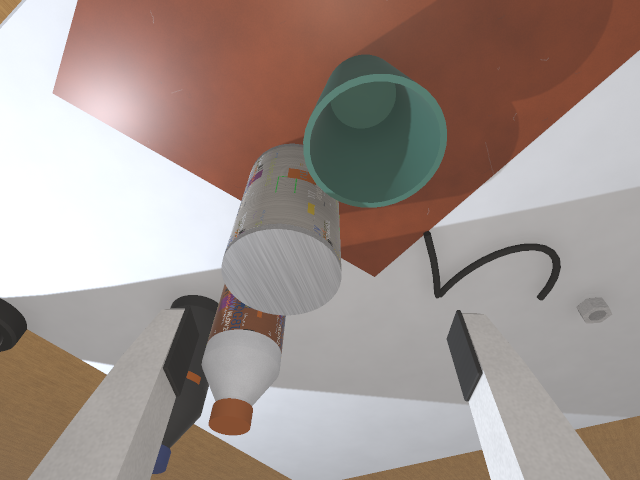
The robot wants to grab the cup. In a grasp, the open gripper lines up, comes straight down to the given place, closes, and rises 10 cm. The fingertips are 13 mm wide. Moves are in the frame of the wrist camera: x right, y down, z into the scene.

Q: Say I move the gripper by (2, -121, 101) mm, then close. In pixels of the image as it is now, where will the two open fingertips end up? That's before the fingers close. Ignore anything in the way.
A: (258, 65) and (391, 66)

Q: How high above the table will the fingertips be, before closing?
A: 52 mm

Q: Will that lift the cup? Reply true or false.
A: false
